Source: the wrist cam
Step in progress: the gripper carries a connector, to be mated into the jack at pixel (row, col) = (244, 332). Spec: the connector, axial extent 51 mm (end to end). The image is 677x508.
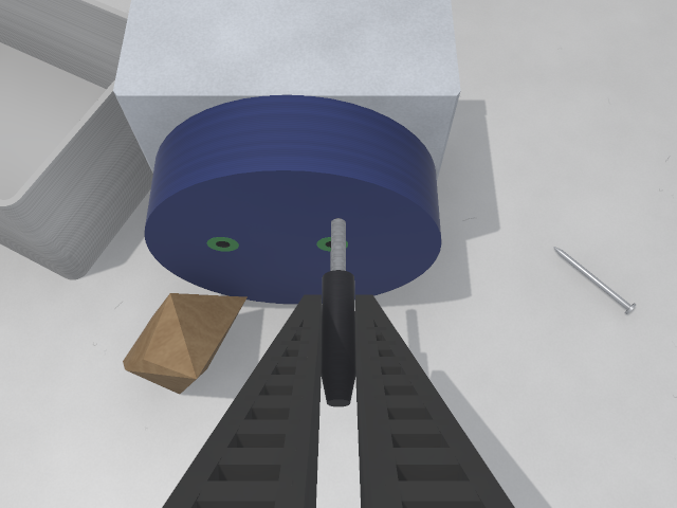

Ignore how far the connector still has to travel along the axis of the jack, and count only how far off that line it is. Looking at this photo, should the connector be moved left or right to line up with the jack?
It should be moved left.
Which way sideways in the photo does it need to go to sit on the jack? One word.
left
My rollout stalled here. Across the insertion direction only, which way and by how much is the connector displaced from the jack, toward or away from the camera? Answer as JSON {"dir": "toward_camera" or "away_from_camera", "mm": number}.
{"dir": "toward_camera", "mm": 30.0}
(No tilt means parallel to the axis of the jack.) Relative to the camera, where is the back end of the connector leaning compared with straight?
Toward the camera
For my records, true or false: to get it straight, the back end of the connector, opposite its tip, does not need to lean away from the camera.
False
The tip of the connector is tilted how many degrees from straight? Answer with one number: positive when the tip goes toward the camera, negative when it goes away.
-6°
